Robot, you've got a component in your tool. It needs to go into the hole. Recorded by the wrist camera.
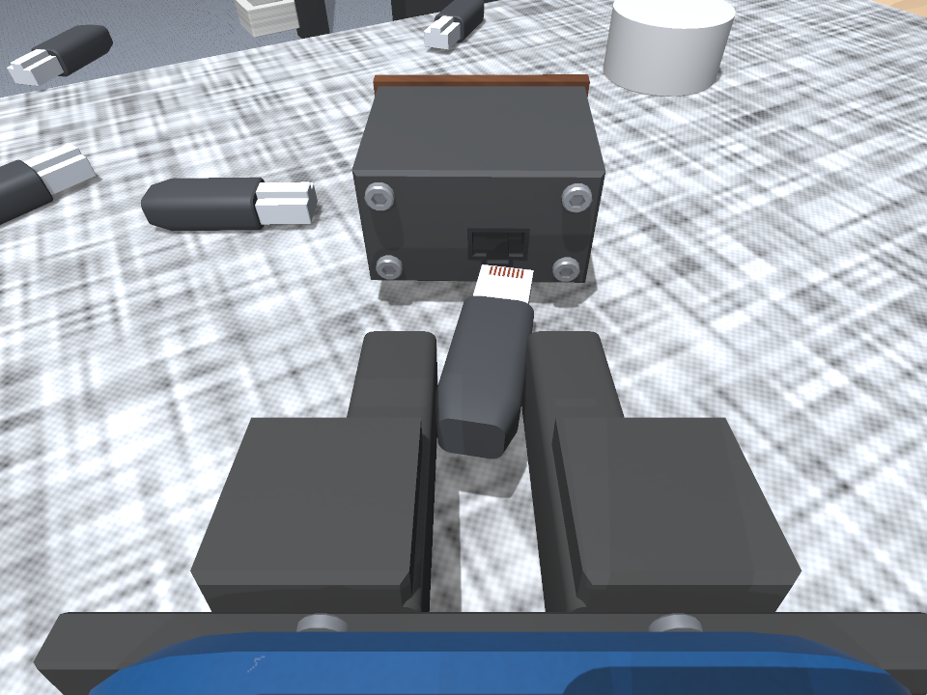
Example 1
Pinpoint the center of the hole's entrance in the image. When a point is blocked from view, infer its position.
[498, 244]

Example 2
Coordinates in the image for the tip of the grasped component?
[506, 279]

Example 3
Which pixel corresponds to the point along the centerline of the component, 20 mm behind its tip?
[494, 333]

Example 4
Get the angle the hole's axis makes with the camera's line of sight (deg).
37

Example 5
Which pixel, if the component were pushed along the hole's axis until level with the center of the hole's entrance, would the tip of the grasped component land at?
[506, 257]

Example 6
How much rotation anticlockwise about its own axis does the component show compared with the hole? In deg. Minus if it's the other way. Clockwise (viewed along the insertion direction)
-1

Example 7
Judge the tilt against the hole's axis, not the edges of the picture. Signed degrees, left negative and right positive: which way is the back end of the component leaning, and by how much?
-8°

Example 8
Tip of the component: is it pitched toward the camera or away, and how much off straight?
Away, 7°

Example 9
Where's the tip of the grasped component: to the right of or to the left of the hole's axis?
right

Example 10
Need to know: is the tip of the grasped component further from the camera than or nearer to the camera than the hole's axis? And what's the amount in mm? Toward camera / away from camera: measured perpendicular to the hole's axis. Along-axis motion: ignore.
3.8 mm further

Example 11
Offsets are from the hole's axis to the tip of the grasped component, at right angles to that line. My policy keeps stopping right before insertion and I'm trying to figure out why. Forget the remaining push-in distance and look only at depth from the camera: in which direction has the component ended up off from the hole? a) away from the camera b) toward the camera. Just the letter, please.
a
